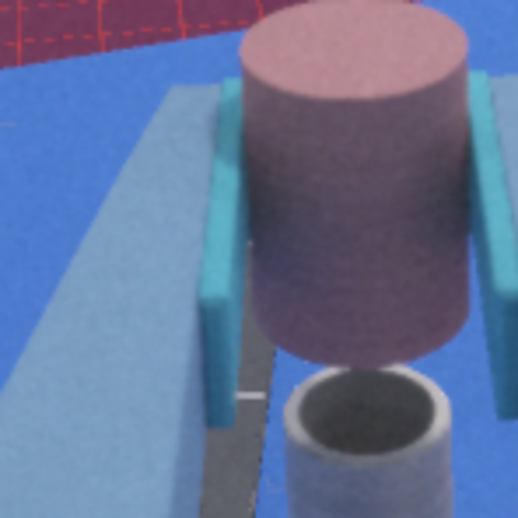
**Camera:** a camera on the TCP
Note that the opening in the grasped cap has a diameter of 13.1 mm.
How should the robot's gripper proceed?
It's lined up and straight, so push it straight on.
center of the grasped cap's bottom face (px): (361, 306)
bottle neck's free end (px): (366, 410)
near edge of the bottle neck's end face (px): (368, 465)
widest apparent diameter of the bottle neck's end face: 168 px
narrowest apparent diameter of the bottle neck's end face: 105 px
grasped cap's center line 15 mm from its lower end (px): (356, 121)
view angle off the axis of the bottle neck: 53.7 degrees
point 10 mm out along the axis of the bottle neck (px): (363, 293)
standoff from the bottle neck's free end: 8.8 mm
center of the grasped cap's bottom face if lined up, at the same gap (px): (363, 307)
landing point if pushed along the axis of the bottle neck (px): (365, 408)
